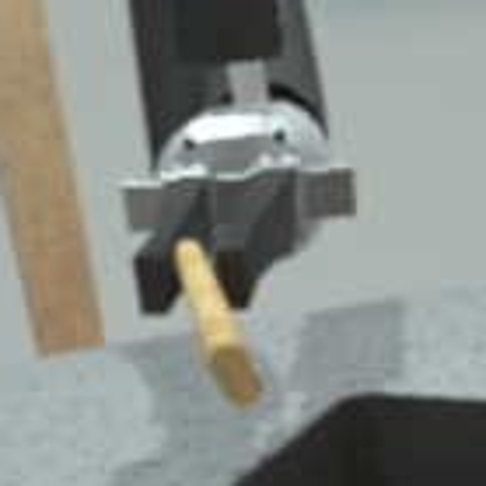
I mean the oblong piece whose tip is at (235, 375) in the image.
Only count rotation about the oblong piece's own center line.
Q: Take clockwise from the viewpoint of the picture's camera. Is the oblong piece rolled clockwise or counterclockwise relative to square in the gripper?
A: counterclockwise

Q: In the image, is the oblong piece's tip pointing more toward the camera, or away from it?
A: toward

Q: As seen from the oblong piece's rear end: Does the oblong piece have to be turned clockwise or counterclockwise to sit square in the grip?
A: counterclockwise
